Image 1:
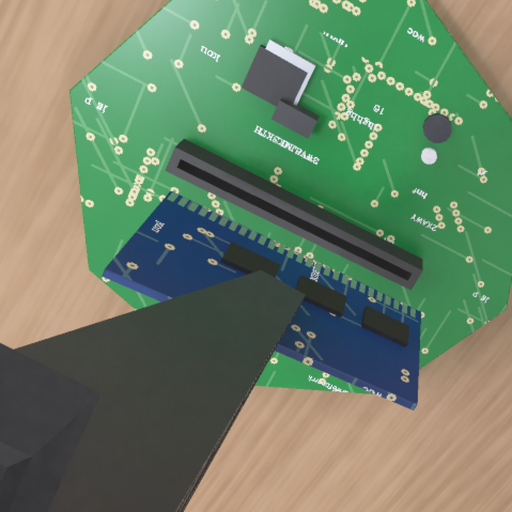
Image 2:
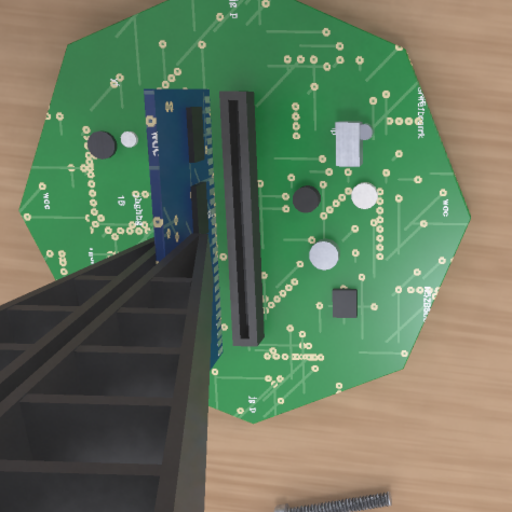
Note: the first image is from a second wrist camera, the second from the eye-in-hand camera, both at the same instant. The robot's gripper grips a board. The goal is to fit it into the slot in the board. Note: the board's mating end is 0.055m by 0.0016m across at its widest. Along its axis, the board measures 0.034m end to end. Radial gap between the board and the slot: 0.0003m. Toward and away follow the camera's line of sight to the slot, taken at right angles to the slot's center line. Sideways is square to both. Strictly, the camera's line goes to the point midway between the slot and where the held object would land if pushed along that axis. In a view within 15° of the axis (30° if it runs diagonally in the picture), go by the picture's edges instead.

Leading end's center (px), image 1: [302, 257]
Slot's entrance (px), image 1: [300, 223]
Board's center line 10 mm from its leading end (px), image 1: [294, 280]
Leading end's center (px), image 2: [212, 226]
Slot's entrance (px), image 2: [239, 224]
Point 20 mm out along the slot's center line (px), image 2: [212, 241]
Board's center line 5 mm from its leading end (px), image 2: [206, 230]
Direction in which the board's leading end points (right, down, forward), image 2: [-0.03, -0.24, 0.97]
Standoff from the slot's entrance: 17 mm
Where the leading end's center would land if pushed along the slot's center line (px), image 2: [236, 212]
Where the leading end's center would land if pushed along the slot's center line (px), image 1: [312, 226]
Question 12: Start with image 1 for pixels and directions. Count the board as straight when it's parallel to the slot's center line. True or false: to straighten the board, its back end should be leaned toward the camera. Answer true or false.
true
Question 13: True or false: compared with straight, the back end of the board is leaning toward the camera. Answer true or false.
false
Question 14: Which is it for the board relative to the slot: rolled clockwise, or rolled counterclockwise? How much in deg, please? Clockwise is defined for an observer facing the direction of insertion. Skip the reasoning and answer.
0°
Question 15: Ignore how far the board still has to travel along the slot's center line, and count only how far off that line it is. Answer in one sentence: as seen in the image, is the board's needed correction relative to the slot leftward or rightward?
Its needed correction is leftward.
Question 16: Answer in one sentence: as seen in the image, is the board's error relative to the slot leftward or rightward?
Its error is rightward.
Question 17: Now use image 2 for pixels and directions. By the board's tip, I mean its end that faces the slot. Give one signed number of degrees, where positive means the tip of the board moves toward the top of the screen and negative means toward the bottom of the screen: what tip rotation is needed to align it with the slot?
-2
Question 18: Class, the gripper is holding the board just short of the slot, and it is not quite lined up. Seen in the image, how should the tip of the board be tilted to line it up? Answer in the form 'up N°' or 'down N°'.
down 2°
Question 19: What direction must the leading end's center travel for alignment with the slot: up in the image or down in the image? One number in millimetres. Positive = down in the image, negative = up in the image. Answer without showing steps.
+3
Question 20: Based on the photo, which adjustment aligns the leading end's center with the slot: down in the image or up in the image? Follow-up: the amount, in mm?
Down, 3 mm
